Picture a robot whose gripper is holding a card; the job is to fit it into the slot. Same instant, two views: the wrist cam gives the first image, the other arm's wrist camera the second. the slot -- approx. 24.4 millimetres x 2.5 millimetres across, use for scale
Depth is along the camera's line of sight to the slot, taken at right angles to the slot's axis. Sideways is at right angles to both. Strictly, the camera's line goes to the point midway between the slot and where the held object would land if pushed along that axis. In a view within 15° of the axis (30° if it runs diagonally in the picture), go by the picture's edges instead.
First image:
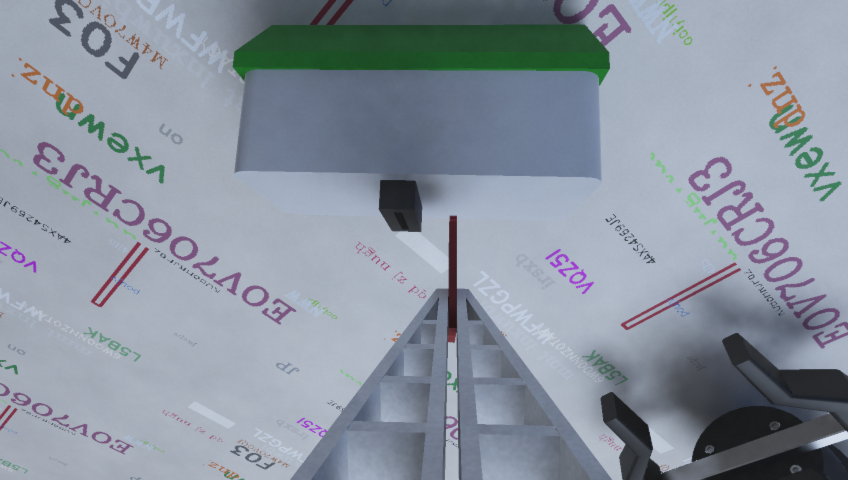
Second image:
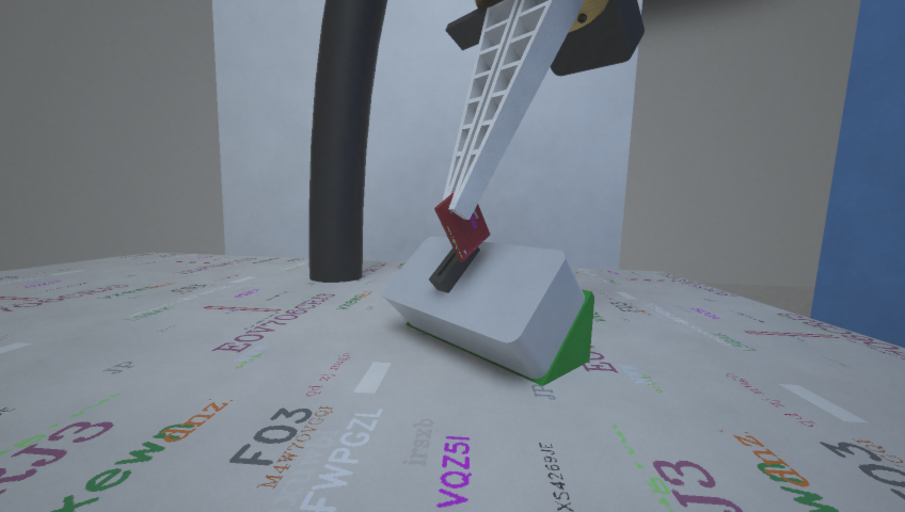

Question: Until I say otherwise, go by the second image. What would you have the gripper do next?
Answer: Tilt the card's rear end 9° left and 4° closer to the camera, pivoting on its leading end. Shift the card 14.0 mm left and 10.8 mm farther from the camera. Then guide it straight in.
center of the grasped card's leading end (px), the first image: [452, 230]
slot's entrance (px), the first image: [402, 221]
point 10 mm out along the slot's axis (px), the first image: [400, 252]
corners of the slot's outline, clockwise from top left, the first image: [393, 212], [402, 212], [409, 229], [401, 229]
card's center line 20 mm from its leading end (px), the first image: [452, 294]
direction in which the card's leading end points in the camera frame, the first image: [0.02, -0.94, 0.35]
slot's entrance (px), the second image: [451, 258]
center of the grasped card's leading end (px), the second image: [475, 248]
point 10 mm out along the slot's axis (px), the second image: [441, 246]
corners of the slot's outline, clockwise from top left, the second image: [461, 242], [464, 243], [439, 276], [436, 275]
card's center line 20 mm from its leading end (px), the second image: [461, 215]
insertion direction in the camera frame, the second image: [0.50, 0.67, 0.55]
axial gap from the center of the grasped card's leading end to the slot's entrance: 3.9 mm
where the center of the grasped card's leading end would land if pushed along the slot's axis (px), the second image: [478, 253]
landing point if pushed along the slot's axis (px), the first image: [452, 218]

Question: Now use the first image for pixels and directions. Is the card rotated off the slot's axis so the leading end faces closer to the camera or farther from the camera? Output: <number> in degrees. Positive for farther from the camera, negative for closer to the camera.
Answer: 10

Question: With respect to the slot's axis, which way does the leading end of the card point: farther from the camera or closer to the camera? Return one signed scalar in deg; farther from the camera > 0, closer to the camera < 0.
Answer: 10

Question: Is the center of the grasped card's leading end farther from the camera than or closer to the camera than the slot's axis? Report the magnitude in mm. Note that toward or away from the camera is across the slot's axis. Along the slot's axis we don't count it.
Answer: 7.8 mm closer

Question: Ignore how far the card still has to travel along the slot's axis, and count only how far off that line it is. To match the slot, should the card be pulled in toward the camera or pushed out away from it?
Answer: Pushed out
